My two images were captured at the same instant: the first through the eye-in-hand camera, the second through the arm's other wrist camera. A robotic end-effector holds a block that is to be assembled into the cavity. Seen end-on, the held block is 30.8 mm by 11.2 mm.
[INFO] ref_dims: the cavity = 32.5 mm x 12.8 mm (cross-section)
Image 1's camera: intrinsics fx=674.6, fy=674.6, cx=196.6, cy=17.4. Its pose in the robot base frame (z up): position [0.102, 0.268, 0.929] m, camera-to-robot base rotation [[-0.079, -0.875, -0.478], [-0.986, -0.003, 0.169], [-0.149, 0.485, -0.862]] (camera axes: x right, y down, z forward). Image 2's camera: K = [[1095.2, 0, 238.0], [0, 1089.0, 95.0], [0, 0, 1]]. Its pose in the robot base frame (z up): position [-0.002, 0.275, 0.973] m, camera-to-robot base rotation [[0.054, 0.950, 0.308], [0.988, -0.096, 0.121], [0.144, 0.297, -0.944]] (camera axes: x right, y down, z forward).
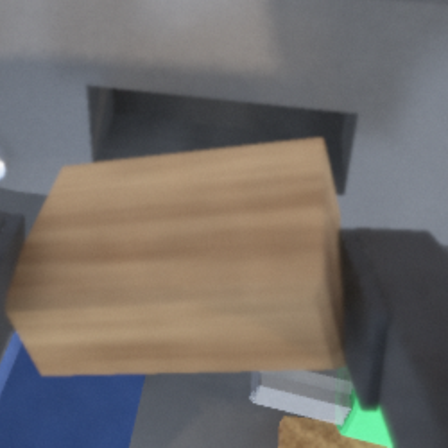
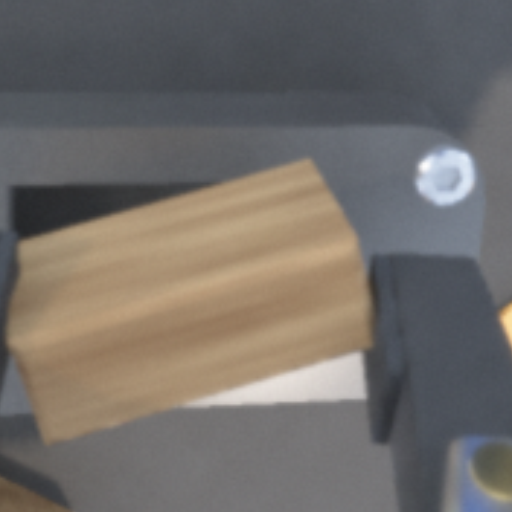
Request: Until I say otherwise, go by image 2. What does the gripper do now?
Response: Twist the block 16° clockwise, as seen from its tail end. Shift the block 2 mm to the left and 2 mm away from the viewer. Then slide it straight in.
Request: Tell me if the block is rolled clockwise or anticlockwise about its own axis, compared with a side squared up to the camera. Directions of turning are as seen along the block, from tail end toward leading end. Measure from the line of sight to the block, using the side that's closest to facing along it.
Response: Anticlockwise
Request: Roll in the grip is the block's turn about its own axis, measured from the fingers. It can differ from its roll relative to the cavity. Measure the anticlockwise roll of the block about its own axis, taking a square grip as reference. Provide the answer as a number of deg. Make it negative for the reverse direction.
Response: +18
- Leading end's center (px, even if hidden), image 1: (200, 184)
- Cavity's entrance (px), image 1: (217, 141)
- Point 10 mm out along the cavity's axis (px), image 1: (206, 199)
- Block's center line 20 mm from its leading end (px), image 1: (166, 334)
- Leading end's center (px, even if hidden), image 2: (177, 244)
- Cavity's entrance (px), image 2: (160, 237)
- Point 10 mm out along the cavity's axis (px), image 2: (168, 279)
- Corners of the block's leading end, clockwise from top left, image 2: (27, 245), (301, 166), (320, 243), (54, 321)
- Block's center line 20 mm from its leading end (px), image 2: (200, 344)
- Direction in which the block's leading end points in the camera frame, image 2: [-0.15, -0.31, 0.94]
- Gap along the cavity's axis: 6 mm
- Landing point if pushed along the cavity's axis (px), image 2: (172, 221)
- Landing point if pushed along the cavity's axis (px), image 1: (206, 151)
